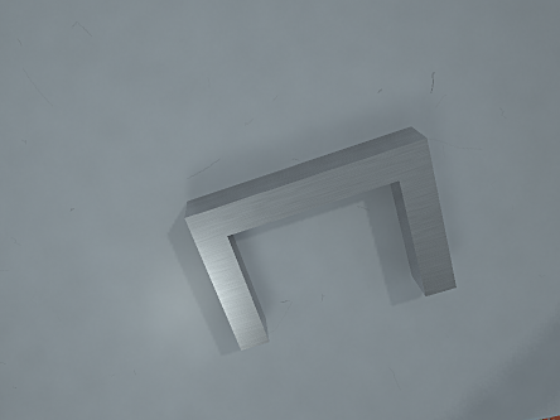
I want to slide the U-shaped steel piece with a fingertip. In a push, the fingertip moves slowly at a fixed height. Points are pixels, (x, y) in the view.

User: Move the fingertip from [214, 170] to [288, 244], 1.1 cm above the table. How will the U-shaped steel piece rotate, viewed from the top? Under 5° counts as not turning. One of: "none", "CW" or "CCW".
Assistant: CCW
